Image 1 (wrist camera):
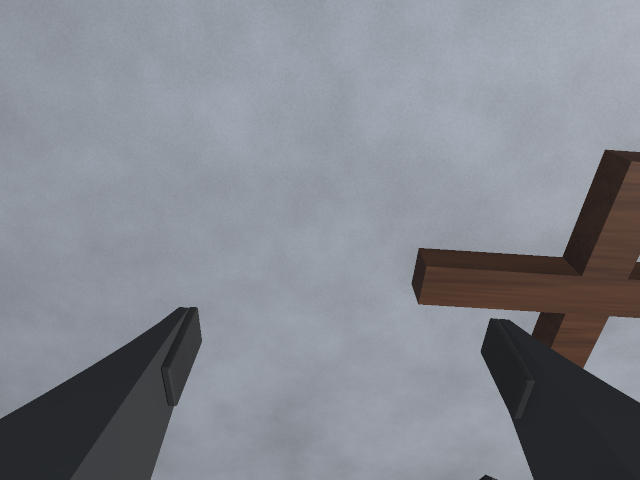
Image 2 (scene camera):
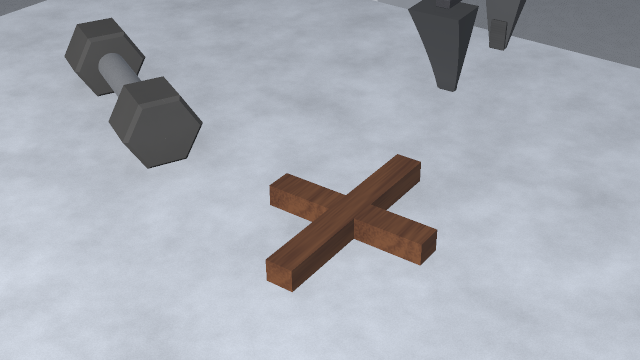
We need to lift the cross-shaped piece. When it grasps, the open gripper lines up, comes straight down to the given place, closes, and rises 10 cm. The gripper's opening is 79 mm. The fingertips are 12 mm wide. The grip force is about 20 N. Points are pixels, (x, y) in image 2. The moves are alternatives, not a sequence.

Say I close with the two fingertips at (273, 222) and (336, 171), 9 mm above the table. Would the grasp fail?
No.

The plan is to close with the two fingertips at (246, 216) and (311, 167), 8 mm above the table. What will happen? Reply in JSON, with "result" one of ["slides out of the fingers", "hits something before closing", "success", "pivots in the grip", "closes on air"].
{"result": "success"}

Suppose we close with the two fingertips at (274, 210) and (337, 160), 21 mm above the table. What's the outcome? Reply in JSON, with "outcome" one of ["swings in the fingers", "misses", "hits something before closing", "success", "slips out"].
{"outcome": "misses"}
